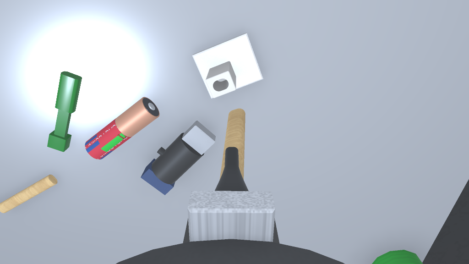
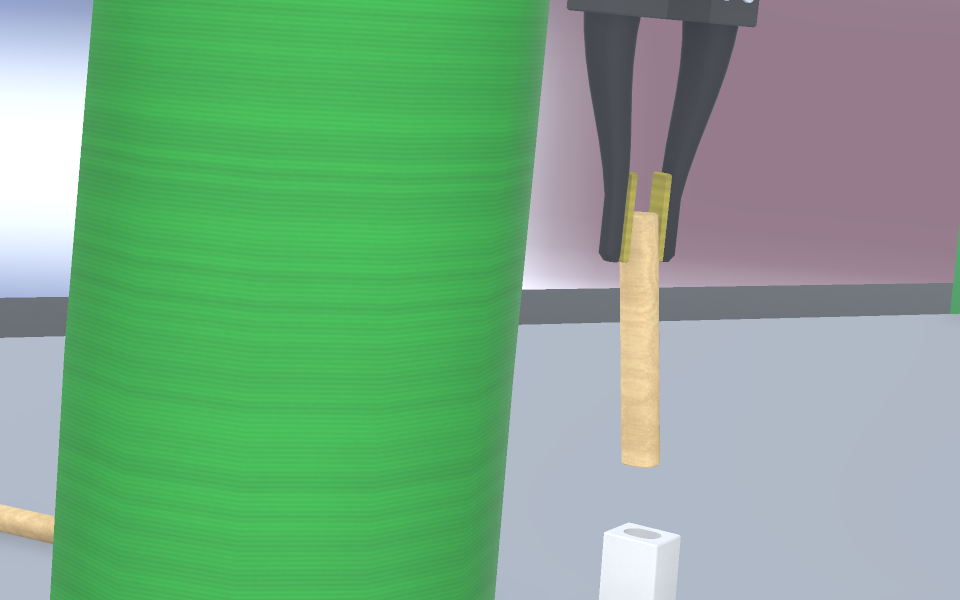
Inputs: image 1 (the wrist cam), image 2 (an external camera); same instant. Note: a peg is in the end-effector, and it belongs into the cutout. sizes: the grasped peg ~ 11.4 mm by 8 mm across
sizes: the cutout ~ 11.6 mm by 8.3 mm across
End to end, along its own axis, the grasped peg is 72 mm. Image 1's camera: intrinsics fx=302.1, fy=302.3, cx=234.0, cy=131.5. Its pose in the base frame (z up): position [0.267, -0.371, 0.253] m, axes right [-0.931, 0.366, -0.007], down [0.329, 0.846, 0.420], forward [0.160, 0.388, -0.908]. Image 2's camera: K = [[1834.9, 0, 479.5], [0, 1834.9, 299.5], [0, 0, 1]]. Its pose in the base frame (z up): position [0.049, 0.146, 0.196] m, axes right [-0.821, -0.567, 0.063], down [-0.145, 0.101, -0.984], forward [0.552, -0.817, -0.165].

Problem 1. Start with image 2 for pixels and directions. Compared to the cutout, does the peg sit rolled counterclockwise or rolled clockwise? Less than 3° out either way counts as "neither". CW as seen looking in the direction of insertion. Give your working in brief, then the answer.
Across its tip, its midline runs from (625, 461) to (656, 466)
Matched to the cutout, that would run from (625, 461) to (656, 466)
So it's rolled about 0°
Answer: neither
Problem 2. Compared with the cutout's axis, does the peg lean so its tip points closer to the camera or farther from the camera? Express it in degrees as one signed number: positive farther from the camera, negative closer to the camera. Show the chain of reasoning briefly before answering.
If it were straight, the peg would be seen about 76° from end-on
It's seen about 74° from end-on
Its tail end leans 76 - 74 = 2° closer to the camera, so its tip points farther from the camera
Answer: 2
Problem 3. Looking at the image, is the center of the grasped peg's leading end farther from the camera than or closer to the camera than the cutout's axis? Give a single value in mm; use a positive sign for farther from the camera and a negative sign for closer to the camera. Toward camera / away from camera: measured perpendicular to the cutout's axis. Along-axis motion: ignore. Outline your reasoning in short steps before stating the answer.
Image 2: tip at (640, 463), cutout at (642, 533)
Image 1: tip at (236, 114), cutout at (220, 85)
Let g be the gap along the axis, d the offset away from image 2's camera, and s the offset to the right in image 2
s ≈ -2.1 mm
In image 2 it looks 19.6 mm out along the axis: 0.96 g + 0.28 d = 19.6
In image 1 it looks 13.8 mm across the axis (right is positive): -0.87 d + 0.49 s = 13.8
Solving: g = 25.4 mm, d = -17.0 mm
Answer: -17.0
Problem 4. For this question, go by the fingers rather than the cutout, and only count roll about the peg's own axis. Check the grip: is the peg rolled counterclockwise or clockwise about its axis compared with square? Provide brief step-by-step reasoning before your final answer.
Across its tip, its midline runs from (625, 461) to (656, 466)
Square in the fingers, that would run from (629, 460) to (651, 467)
So it's rolled about 22° counterclockwise
Answer: counterclockwise
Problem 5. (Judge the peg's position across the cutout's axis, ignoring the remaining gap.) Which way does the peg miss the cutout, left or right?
left
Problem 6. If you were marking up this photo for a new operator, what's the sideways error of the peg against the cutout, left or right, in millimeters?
Left, 2.1 mm
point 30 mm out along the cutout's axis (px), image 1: (218, 98)
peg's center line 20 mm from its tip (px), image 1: (235, 128)
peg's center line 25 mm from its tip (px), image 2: (640, 378)
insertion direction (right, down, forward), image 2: [-0.06, 0.98, 0.17]
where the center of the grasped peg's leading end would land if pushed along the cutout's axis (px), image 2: (633, 549)
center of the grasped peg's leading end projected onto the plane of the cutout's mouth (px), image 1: (236, 101)
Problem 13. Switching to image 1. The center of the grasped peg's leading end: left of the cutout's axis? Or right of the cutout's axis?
right
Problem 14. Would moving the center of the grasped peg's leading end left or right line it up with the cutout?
left
